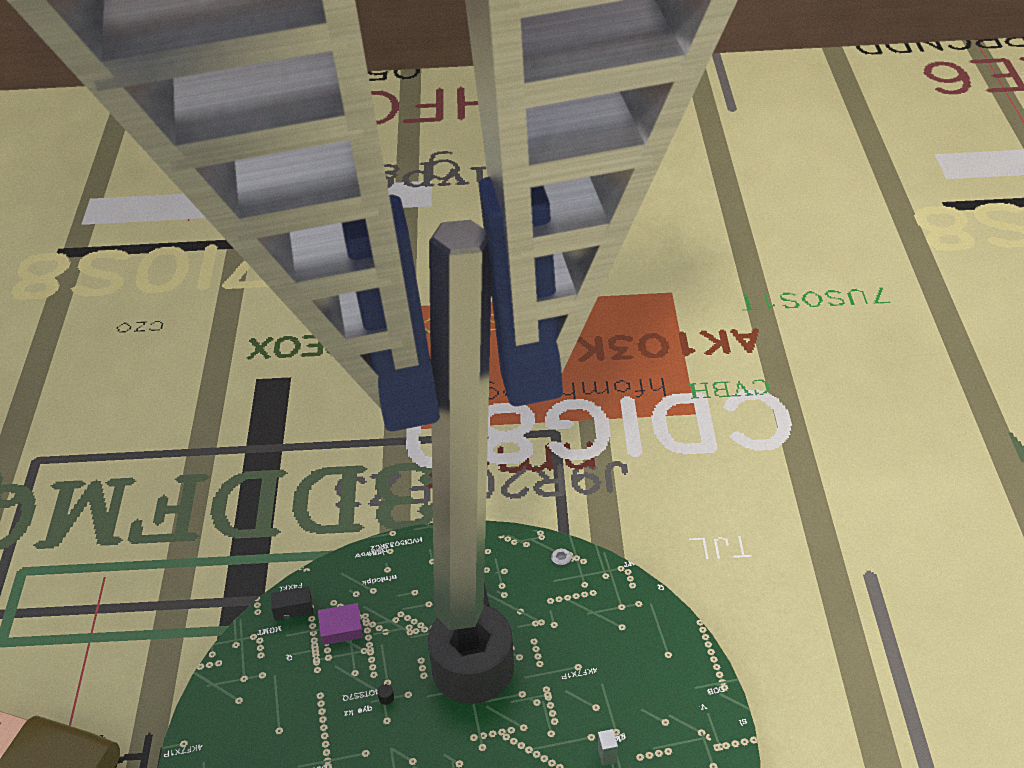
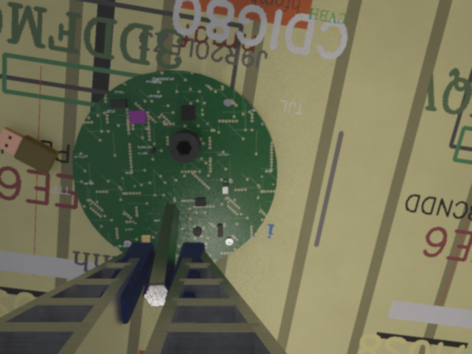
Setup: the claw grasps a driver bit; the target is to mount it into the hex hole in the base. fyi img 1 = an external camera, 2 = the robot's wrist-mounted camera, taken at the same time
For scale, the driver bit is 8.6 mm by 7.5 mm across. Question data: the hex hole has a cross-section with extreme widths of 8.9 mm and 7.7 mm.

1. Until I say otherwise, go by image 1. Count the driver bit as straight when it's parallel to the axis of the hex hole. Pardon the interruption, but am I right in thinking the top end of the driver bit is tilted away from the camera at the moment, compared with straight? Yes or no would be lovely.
Yes
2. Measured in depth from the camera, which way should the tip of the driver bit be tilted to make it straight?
Away from the camera
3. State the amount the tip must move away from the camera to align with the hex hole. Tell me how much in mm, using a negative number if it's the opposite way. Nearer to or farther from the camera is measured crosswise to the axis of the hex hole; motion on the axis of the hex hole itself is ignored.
+23.2
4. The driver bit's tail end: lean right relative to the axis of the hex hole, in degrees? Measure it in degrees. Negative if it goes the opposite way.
+4
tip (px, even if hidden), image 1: [458, 613]
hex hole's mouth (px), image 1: [469, 636]
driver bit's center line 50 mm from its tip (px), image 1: [460, 399]
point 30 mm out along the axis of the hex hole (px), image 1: [460, 545]
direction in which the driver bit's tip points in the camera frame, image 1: [-0.03, 0.75, 0.66]
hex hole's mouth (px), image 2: [184, 148]
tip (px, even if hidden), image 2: [170, 211]
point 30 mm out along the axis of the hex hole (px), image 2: [178, 159]
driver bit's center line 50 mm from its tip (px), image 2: [163, 253]
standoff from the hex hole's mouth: 40.1 mm
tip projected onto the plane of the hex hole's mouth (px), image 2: [179, 187]
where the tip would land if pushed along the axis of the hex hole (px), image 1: [472, 736]
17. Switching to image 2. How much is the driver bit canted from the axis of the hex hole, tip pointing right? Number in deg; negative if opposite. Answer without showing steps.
-4
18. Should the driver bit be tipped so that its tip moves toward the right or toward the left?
Its tip should move toward the right.
